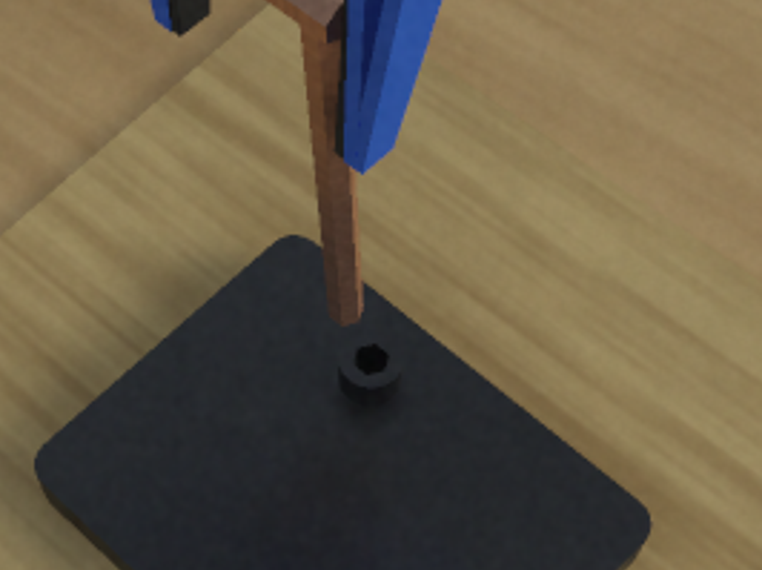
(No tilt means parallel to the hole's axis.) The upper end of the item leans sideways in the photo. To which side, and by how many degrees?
Left, 3°
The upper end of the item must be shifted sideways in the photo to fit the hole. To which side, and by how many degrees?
Right, 3°
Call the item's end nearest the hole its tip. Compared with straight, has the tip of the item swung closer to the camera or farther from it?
farther
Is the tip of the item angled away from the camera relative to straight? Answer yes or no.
yes
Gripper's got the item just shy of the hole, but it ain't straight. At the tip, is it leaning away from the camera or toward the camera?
Away
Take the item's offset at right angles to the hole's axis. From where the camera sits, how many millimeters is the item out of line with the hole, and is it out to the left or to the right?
3.9 mm, to the left
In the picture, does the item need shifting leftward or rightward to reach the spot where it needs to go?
It needs shifting rightward.
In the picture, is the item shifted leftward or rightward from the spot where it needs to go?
It's shifted leftward.
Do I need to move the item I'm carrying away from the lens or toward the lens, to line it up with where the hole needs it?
I need to move it away from the lens.
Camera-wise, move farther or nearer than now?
Farther
